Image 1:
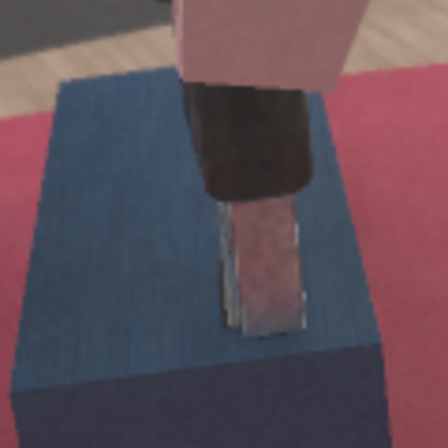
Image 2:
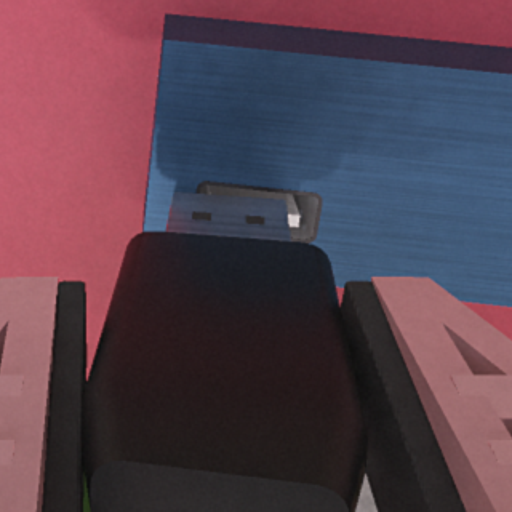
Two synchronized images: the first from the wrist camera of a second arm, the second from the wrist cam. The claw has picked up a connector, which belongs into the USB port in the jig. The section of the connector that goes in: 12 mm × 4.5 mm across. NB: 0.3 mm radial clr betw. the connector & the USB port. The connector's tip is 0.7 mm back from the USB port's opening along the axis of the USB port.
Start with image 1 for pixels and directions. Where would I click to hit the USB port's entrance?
(259, 289)
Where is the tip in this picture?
(264, 296)
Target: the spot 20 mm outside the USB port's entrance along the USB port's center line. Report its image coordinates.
(230, 30)
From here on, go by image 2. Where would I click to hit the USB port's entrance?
(256, 212)
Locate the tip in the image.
(228, 214)
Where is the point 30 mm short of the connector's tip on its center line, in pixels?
(220, 395)
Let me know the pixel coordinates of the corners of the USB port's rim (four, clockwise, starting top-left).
(201, 184), (319, 197), (311, 240), (195, 227)
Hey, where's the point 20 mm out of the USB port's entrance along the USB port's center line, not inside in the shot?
(282, 317)
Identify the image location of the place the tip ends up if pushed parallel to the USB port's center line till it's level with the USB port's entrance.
(227, 211)
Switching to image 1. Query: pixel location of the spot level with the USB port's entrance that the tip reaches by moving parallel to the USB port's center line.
(265, 305)
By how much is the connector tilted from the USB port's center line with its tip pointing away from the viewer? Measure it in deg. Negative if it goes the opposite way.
+5
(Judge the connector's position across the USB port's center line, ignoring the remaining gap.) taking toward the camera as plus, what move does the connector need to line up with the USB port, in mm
-3.1 mm
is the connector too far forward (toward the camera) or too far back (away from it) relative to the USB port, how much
too far forward, 3.1 mm
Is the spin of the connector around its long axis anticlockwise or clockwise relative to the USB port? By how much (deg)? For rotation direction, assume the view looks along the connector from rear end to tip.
Anticlockwise, 5°
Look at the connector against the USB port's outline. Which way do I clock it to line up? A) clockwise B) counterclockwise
A
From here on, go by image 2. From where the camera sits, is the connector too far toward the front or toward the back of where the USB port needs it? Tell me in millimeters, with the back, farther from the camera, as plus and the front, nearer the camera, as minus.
-0.7 mm
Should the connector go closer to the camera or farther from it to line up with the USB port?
Farther
